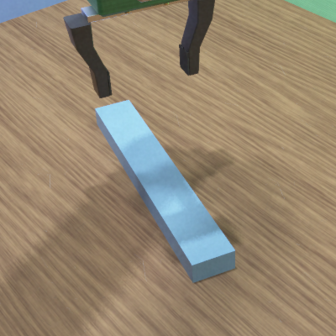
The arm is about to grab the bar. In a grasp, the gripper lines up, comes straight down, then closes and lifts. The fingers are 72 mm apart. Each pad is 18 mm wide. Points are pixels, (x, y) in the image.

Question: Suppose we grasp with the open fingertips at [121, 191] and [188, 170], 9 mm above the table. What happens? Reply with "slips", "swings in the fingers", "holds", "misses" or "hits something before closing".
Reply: holds
